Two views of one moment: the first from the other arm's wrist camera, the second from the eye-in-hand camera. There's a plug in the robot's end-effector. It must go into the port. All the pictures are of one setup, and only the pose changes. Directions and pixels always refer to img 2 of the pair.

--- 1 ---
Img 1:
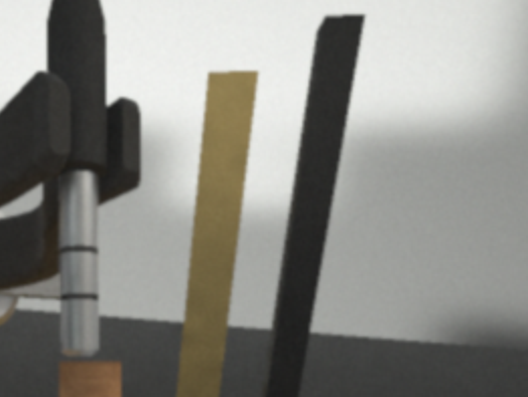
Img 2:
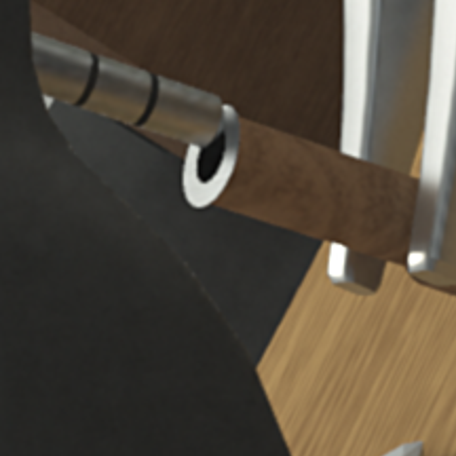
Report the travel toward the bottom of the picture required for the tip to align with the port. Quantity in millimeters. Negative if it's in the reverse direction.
3.6
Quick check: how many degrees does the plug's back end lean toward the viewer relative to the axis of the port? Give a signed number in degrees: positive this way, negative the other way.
0
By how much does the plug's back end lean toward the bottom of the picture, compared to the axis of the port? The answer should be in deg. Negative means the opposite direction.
0
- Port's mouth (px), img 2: (211, 155)
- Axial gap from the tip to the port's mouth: 1.0 mm

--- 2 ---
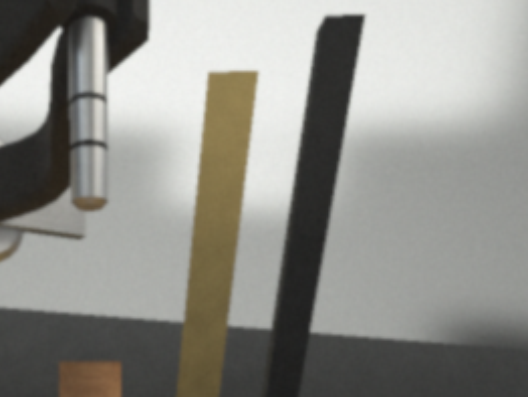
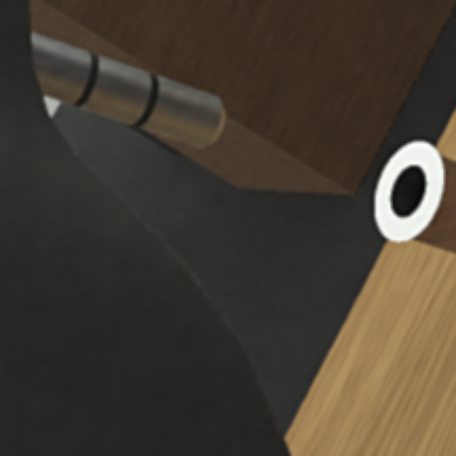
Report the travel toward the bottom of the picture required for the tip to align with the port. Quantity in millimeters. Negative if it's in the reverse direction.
0.1
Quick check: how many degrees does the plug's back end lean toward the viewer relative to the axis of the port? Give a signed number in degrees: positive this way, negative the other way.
0
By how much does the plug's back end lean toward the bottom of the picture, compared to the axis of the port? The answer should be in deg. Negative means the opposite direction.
0
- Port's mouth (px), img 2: (408, 191)
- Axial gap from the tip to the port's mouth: 26.1 mm

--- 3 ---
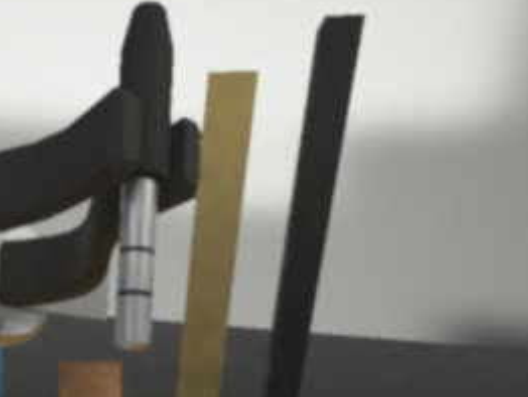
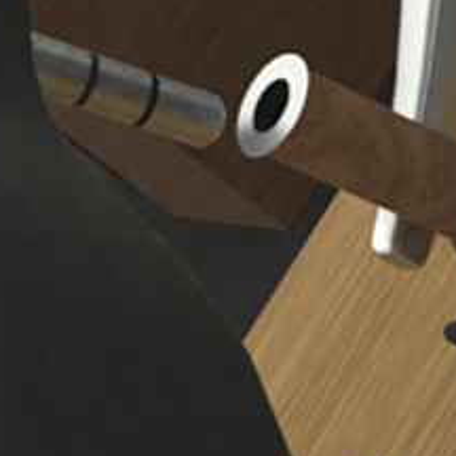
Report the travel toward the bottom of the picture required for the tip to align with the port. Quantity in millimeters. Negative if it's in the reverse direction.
-4.6
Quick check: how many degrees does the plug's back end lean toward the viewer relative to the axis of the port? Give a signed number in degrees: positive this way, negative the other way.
-1
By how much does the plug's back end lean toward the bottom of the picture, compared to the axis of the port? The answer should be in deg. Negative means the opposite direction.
5
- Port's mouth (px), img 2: (271, 105)
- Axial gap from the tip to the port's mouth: 2.1 mm
